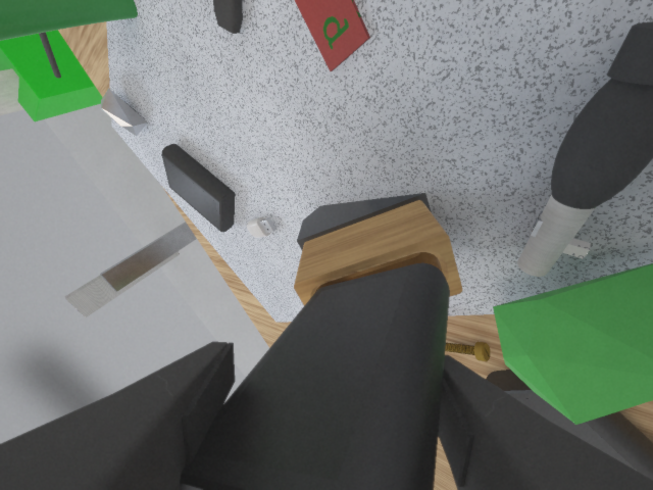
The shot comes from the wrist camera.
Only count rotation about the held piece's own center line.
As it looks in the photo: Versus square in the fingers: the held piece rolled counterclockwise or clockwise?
counterclockwise

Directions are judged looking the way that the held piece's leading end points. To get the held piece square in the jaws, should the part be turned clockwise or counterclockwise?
clockwise

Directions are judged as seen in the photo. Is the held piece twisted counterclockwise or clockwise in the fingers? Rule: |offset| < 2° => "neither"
counterclockwise
